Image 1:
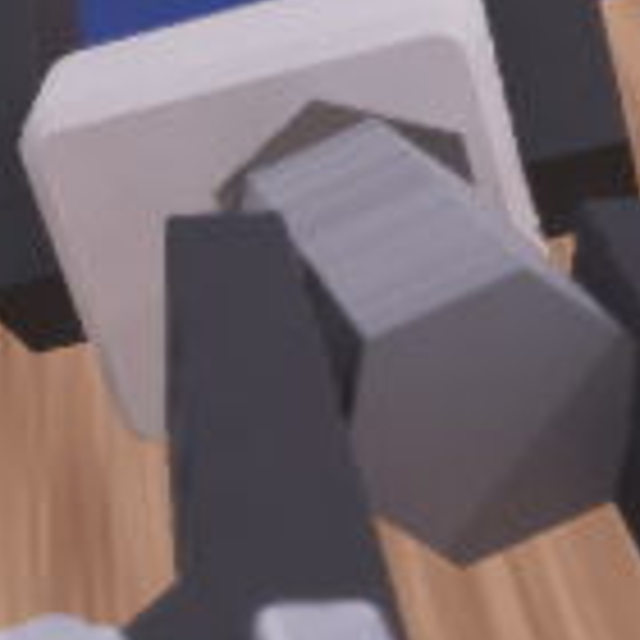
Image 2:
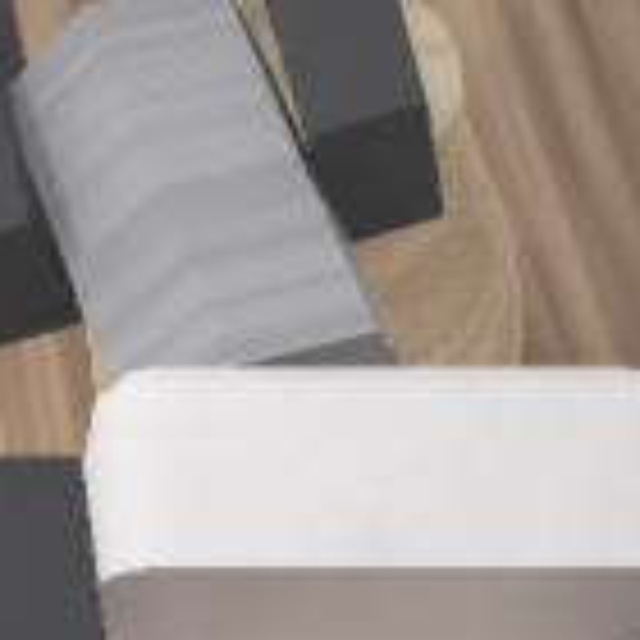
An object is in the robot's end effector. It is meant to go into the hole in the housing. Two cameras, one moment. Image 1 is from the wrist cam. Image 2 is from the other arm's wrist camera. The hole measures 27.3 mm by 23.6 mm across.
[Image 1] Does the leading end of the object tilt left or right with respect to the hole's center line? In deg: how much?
17° left
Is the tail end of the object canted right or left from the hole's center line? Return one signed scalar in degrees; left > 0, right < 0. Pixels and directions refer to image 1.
-17
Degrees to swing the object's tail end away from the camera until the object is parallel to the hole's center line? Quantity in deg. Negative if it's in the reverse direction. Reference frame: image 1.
4
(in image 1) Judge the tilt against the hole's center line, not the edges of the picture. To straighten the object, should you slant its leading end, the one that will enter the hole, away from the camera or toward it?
toward
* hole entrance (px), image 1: (352, 230)
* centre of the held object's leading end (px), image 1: (352, 247)
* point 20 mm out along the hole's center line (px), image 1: (351, 332)
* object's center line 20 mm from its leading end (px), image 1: (424, 337)
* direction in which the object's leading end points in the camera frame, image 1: [-0.11, -0.34, 0.93]
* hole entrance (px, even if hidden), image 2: (275, 451)
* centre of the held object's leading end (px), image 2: (273, 407)
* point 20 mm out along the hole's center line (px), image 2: (261, 235)
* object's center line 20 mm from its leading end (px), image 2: (190, 207)
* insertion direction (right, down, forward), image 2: [0.00, 0.92, -0.38]
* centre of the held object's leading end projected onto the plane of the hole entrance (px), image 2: (276, 450)
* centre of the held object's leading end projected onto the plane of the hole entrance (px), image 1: (352, 229)
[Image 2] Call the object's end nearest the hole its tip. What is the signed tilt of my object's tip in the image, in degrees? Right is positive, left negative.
17°
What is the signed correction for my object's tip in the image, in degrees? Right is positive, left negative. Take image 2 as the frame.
-17°
